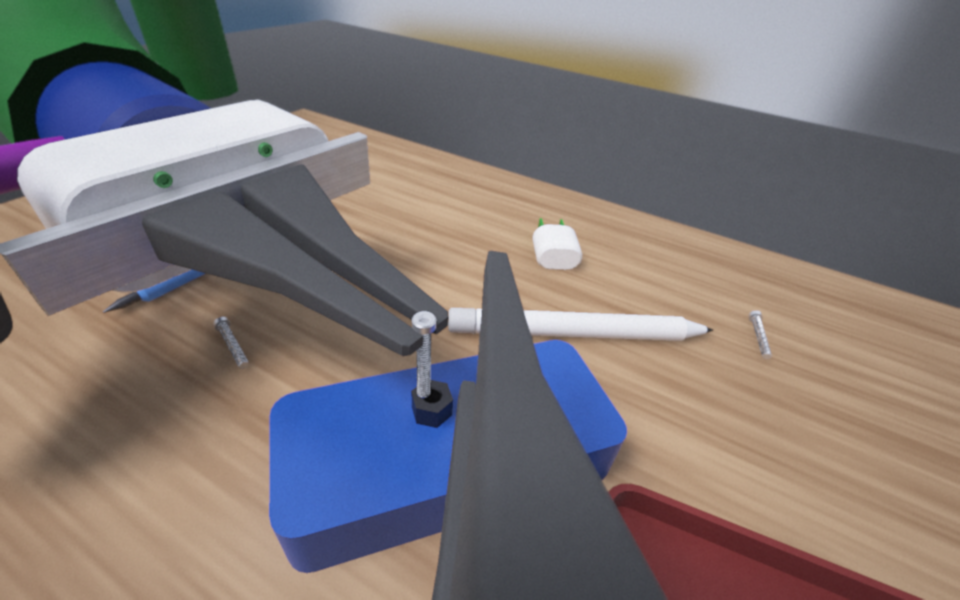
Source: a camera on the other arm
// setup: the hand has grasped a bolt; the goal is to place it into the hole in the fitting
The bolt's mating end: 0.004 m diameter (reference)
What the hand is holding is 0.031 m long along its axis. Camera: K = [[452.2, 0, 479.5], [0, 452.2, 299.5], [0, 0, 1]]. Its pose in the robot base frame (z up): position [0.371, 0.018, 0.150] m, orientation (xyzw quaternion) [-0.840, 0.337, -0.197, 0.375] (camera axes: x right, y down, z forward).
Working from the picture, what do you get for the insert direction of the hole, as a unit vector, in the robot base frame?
[0.00, 0.00, -1.00]
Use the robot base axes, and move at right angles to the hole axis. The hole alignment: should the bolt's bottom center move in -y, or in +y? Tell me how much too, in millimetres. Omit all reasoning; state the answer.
+y, 0.7 mm
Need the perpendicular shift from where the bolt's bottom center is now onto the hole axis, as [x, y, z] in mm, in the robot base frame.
[4.1, 0.7, 0.0]
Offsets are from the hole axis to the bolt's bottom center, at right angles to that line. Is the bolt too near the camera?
Yes
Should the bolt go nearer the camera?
No
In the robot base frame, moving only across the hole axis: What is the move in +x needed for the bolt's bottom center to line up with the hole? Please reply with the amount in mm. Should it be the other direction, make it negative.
4.1
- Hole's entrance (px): [432, 395]
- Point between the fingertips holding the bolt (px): [429, 335]
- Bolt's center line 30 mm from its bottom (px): [424, 320]
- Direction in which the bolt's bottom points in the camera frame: [-0.09, 0.75, 0.65]
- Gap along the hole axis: 5.4 mm
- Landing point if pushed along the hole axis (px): [423, 403]
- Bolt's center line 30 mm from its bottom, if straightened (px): [423, 318]
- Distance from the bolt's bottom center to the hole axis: 4.1 mm
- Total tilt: 1°
